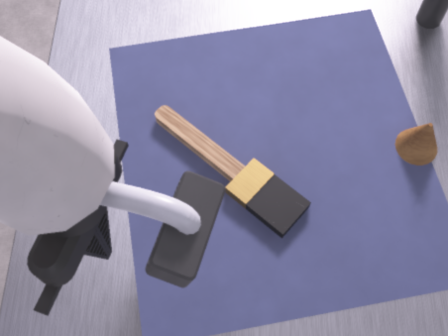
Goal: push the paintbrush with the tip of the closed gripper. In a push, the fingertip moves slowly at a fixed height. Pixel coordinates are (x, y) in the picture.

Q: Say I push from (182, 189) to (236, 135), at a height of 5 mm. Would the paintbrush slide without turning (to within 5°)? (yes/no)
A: no
